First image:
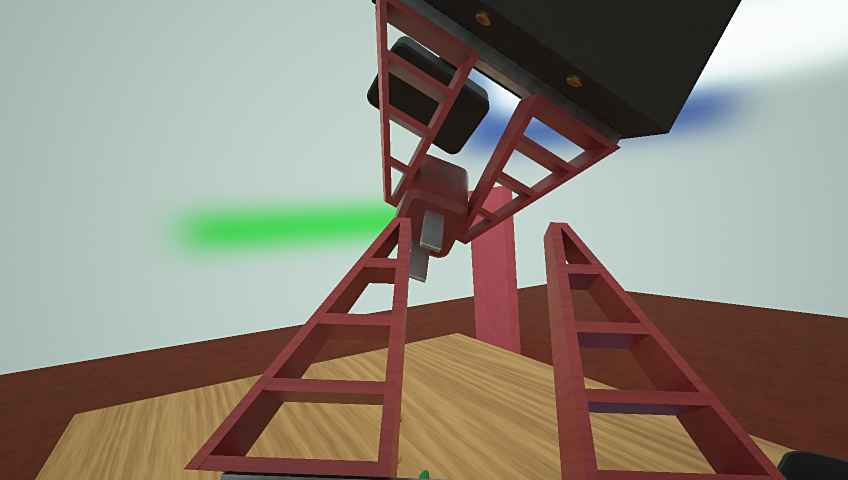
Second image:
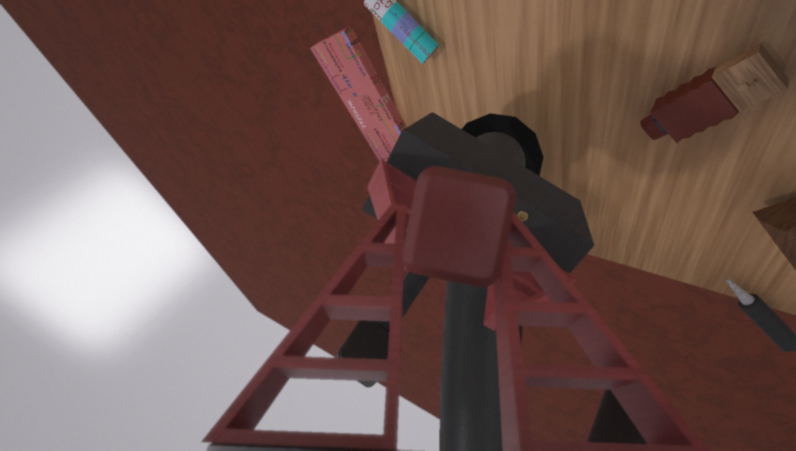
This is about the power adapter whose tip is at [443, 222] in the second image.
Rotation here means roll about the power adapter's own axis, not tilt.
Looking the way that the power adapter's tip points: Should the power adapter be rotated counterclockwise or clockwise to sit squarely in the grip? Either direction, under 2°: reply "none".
counterclockwise
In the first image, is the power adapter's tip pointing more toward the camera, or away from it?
toward
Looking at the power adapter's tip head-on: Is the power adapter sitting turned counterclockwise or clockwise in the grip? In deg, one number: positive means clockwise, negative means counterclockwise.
-9
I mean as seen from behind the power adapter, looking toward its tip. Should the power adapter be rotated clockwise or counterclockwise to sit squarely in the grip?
counterclockwise
